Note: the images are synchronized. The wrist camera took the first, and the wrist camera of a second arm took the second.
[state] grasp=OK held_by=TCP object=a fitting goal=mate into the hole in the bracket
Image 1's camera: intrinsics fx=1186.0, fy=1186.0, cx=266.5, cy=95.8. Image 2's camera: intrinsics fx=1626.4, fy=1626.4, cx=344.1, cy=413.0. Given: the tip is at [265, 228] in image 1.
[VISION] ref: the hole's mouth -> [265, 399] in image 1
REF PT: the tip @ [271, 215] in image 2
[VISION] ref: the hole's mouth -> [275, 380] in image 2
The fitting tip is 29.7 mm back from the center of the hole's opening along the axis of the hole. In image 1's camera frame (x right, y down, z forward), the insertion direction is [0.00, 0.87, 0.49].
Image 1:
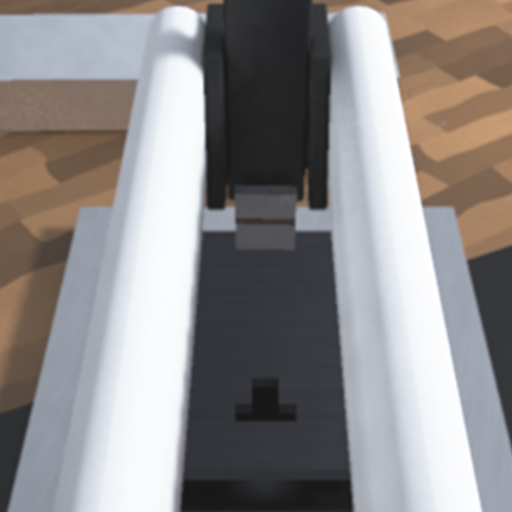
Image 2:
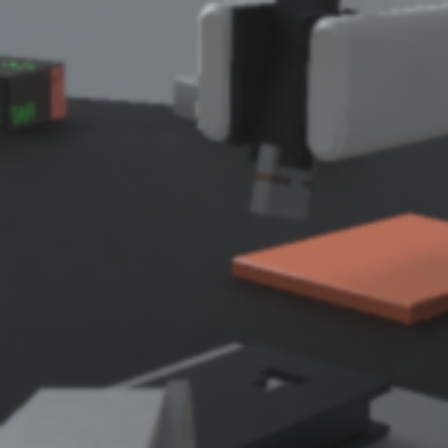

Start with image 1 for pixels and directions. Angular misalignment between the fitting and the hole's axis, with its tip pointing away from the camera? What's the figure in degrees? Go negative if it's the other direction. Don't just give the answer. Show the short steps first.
If it were straight, the fitting would be seen about 54° from end-on
It's seen about 41° from end-on
Its top leans 54 - 41 = 13° nearer to the camera, so its tip points further from the camera
So: 13

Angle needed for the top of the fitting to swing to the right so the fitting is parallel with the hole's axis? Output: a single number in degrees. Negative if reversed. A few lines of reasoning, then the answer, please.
Tip at [265, 228]
30 mm back along its center line: [267, 66]
If it were straight, that would be at [265, 35]
The difference has a component of 1.7 px to the right
At about 8.01 px/mm, that's 1.7 / 8.01 = 0.2 mm
Its top leans asin(0.2 / 30) = 0° that way
So: 0

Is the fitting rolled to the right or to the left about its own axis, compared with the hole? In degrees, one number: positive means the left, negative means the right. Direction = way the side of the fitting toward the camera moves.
1
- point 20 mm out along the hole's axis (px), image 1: [265, 294]
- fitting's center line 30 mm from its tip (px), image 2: [302, 33]
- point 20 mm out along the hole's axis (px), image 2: [279, 268]
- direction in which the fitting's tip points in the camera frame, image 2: [-0.17, 0.97, 0.15]
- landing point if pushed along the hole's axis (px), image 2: [266, 383]
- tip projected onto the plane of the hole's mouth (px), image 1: [265, 387]

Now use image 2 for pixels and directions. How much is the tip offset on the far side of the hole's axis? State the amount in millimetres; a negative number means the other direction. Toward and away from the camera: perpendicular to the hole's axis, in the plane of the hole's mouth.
-1.9
